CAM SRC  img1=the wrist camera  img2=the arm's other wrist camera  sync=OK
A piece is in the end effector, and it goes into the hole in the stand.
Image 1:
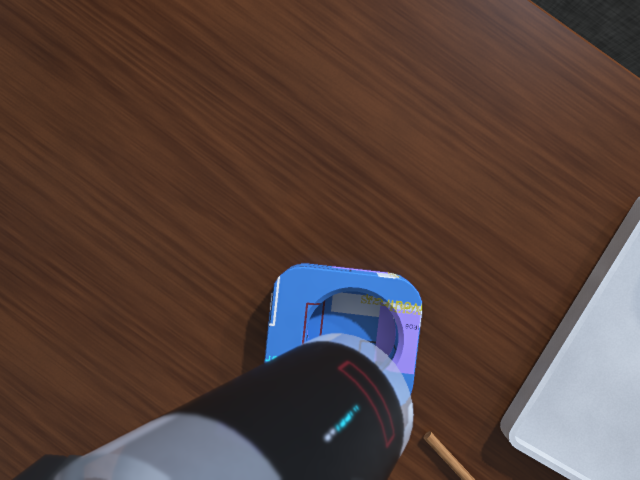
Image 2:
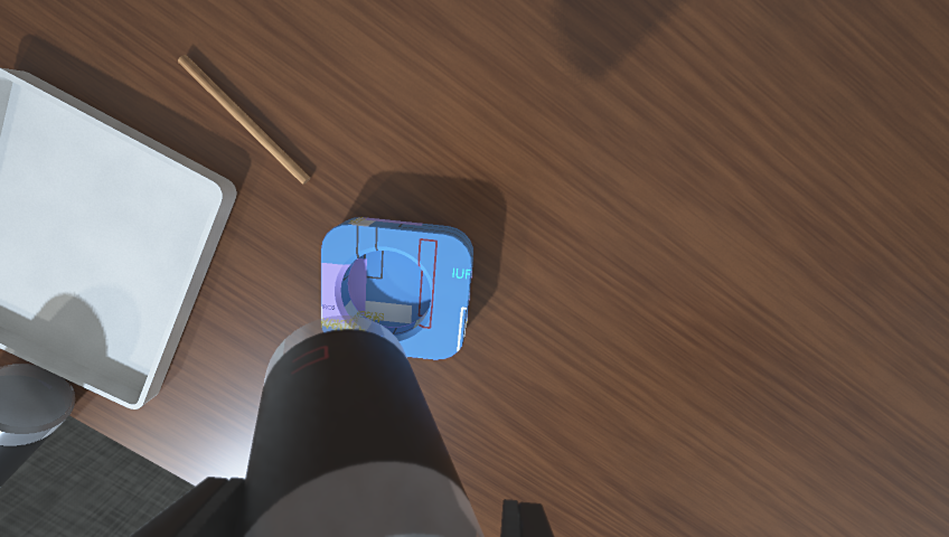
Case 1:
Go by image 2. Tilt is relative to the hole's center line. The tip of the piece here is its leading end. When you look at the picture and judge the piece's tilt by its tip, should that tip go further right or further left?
The tip should go further right.
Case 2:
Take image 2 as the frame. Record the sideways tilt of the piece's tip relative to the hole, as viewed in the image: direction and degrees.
Left, 21.6°
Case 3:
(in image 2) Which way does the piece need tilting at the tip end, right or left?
Right
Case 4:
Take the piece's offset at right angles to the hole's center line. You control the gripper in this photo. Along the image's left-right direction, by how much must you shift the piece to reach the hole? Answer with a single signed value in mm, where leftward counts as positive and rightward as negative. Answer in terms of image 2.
+3.0 mm
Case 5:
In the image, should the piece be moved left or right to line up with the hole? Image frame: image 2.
Left
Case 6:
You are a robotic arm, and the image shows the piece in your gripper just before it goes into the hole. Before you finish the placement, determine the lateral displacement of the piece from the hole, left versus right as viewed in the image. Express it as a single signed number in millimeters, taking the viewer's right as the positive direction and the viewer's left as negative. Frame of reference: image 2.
+3.0 mm
